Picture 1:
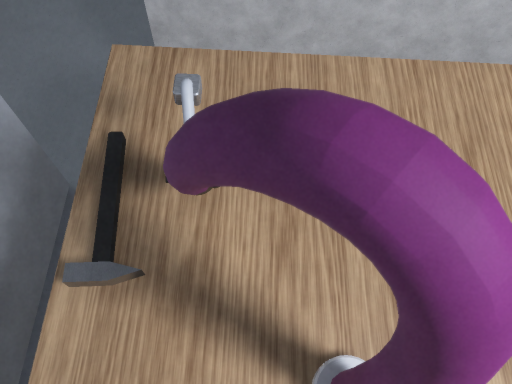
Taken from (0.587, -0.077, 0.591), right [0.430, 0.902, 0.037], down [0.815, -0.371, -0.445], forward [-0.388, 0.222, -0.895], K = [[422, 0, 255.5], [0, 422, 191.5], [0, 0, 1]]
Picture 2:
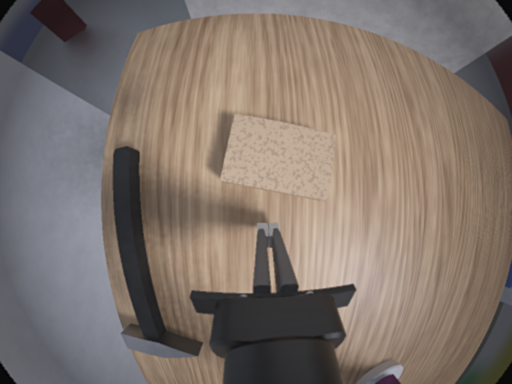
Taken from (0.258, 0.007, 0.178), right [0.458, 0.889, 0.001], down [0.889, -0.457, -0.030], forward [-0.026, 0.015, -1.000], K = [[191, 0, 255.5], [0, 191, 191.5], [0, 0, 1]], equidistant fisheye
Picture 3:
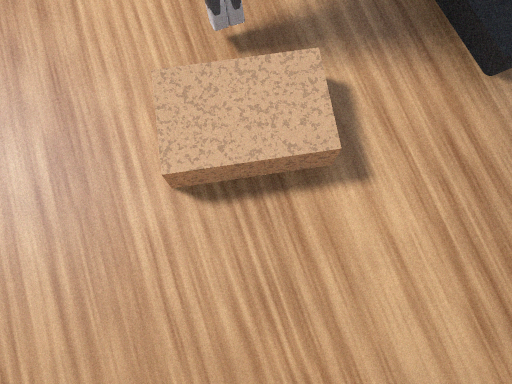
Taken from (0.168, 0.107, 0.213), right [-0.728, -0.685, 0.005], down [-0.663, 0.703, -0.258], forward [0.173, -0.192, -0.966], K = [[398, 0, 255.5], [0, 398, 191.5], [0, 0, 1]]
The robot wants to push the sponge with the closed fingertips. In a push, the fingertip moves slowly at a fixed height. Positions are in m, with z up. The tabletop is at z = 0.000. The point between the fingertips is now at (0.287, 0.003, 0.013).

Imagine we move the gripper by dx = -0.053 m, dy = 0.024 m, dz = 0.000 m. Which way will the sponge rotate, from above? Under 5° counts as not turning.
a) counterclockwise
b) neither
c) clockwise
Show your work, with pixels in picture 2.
The push goes from (267, 228) to (264, 162).
In picture 2, it goes mostly up.
The center of mass is at (279, 158).
The push's line passes left of the center of mass.
Pushing up, left of the center of mass, turns it clockwise.
Answer: c
